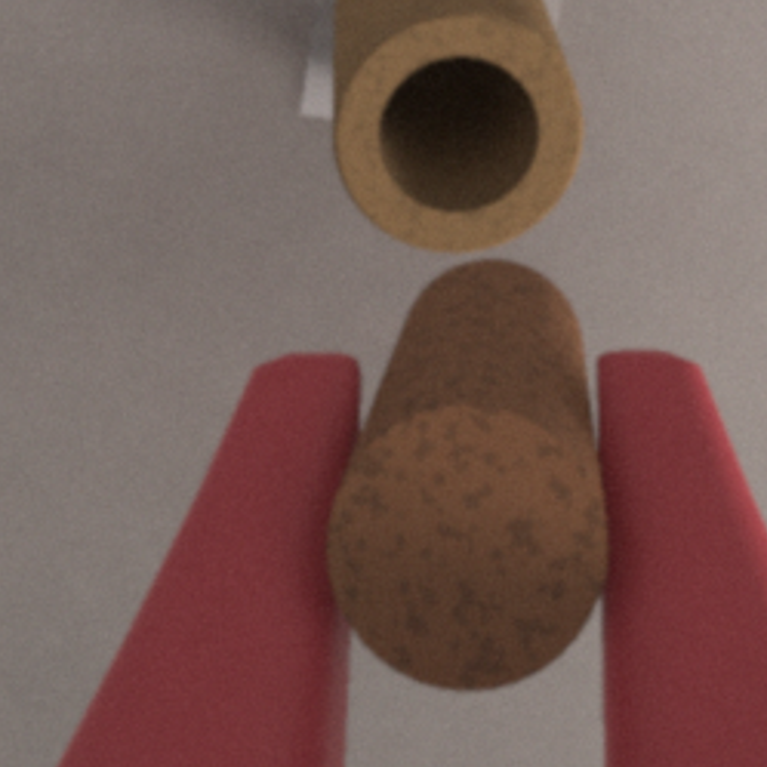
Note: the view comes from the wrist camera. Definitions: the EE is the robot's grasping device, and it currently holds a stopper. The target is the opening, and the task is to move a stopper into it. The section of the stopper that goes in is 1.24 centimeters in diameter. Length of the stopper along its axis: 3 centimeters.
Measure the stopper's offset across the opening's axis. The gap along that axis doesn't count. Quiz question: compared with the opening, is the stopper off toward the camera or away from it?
Away from it

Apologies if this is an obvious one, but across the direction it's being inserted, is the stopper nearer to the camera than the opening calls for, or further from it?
further

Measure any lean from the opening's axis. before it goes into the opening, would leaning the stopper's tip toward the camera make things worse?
no

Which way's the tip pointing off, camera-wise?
Away from the camera.

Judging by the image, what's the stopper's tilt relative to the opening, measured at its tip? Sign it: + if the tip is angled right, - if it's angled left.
5°
